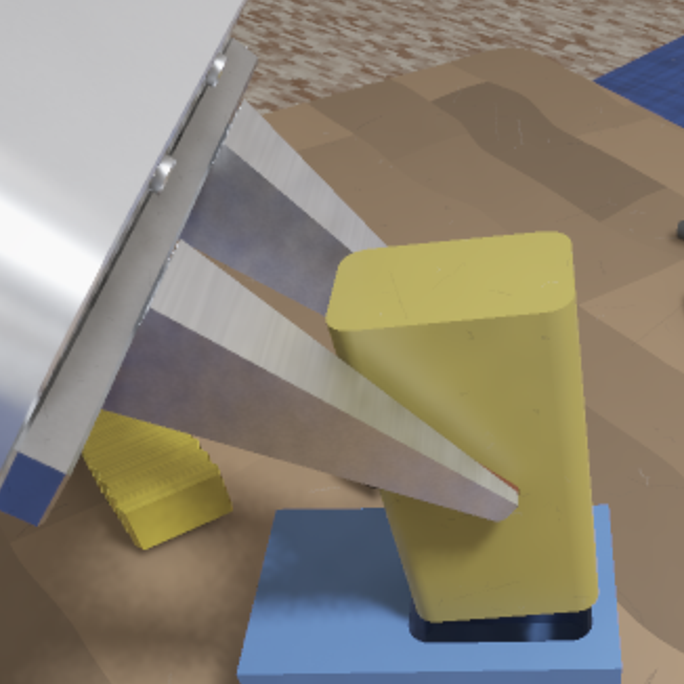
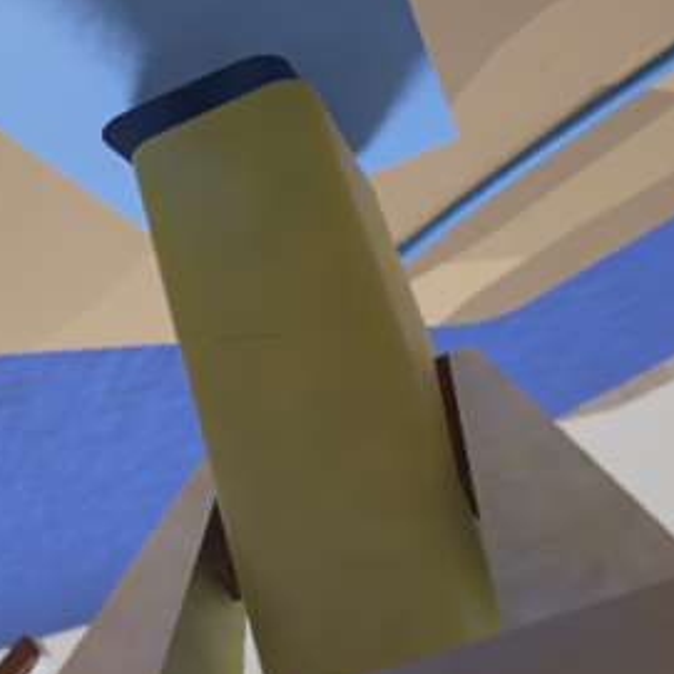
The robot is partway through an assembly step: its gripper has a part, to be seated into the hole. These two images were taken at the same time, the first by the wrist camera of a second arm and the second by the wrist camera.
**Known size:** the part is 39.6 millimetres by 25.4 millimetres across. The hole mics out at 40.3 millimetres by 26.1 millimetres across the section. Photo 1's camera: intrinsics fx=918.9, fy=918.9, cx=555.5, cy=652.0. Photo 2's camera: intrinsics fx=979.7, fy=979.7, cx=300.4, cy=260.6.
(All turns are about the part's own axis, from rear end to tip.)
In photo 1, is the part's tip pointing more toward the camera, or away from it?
away
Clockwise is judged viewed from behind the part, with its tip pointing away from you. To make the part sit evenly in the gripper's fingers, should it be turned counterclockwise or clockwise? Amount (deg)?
0.0°
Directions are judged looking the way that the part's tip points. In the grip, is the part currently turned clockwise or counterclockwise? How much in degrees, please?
0.0°
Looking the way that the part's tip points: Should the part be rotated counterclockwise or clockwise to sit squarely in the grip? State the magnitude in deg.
0.0°
